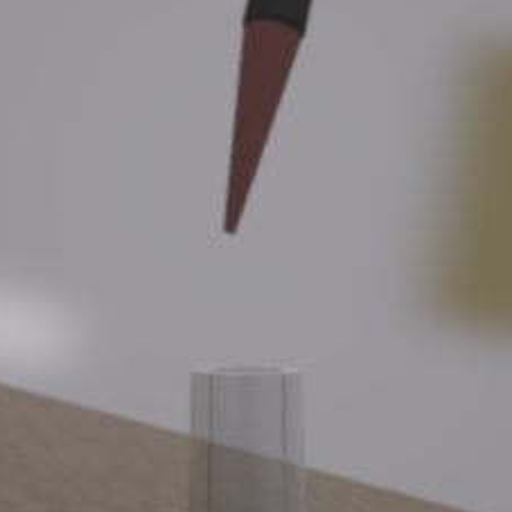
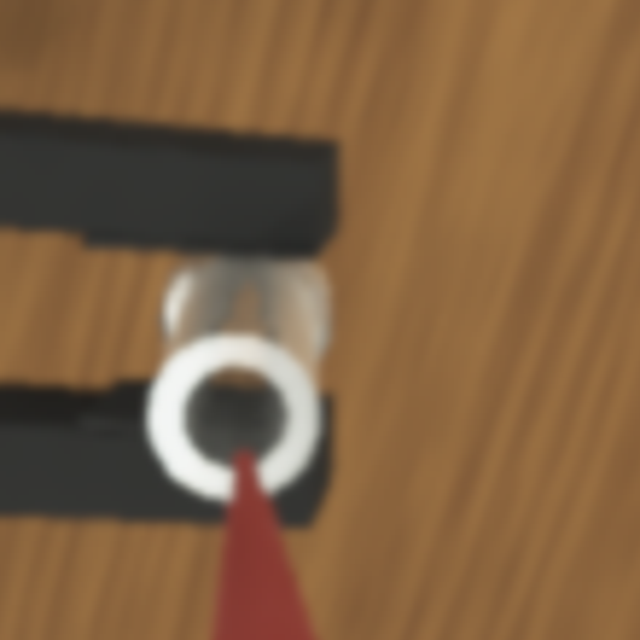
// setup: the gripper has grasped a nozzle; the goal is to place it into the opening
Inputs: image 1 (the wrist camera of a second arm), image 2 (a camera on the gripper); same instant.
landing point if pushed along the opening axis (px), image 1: (228, 368)
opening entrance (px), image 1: (247, 369)
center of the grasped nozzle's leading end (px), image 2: (244, 460)
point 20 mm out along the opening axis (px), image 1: (247, 216)

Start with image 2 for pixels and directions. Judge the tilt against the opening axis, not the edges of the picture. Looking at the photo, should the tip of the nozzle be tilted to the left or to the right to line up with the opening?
To the right.

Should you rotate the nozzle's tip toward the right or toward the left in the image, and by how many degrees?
Toward the right, 5.9°

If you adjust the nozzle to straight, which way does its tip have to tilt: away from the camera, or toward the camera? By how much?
Away from the camera, 11.4 degrees

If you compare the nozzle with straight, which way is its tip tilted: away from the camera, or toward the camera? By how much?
Toward the camera, 11.4 degrees

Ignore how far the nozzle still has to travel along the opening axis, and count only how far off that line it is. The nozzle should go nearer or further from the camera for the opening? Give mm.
Further, 2.5 mm.
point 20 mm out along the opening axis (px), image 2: (225, 500)
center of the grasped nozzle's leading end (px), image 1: (229, 232)
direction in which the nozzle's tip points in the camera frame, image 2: [-0.09, -0.30, 0.95]
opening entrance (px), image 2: (234, 417)
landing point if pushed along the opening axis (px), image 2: (250, 390)
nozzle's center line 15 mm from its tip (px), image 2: (255, 573)

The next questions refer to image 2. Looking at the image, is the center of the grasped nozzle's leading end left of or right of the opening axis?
right
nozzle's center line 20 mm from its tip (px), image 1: (258, 97)
